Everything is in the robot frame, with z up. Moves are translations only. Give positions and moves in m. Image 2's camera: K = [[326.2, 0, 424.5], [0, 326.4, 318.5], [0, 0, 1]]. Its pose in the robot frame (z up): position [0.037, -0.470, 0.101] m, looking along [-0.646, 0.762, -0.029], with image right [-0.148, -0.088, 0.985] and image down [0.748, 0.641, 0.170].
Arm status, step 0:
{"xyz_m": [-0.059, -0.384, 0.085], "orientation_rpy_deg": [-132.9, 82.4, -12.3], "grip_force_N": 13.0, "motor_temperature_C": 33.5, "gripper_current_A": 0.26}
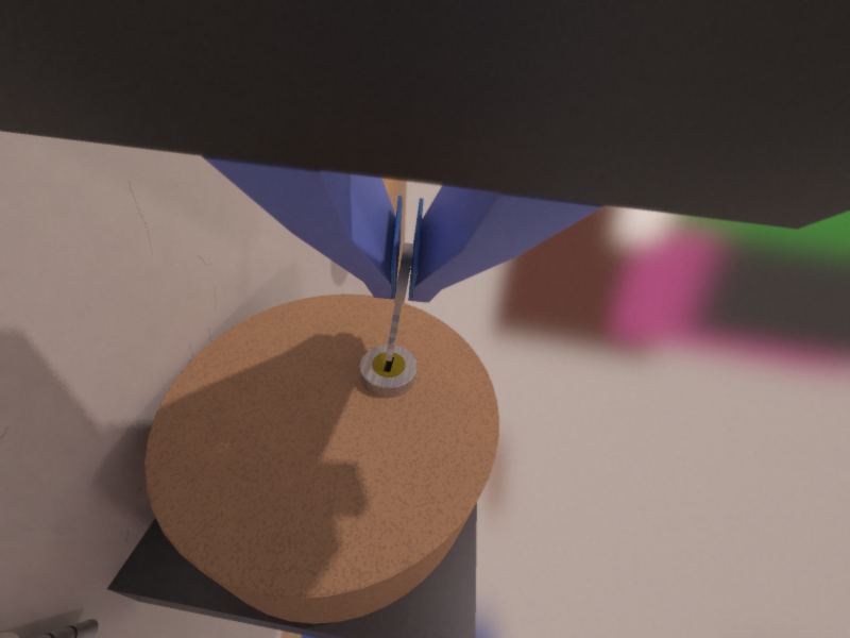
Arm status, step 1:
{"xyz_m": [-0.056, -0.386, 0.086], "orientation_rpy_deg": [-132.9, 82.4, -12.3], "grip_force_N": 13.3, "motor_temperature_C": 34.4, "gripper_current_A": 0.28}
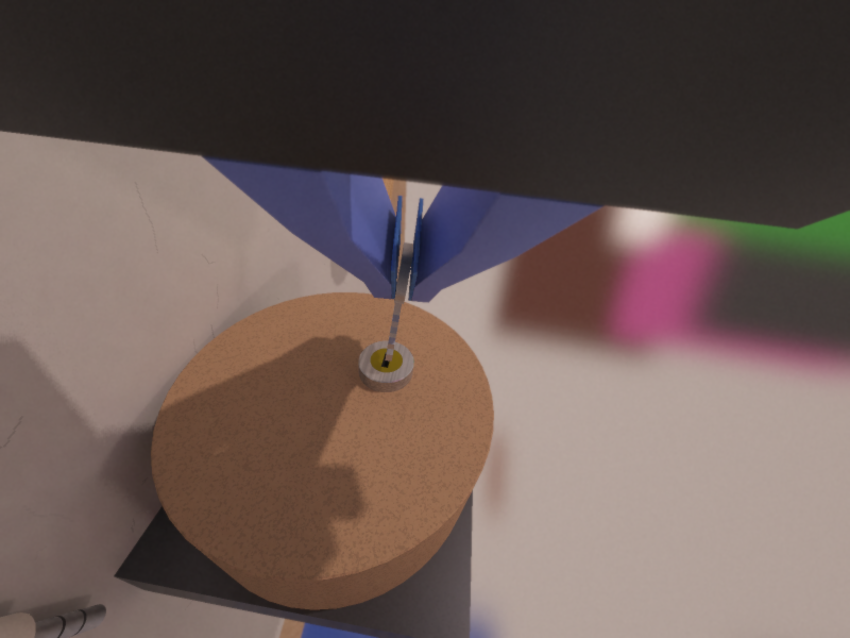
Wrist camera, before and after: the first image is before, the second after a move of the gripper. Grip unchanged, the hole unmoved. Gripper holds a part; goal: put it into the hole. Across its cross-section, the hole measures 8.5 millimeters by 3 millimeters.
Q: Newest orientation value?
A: [-132.9, 82.4, -12.3]
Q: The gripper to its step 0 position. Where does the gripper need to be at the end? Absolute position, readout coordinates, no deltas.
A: [-0.059, -0.384, 0.085]
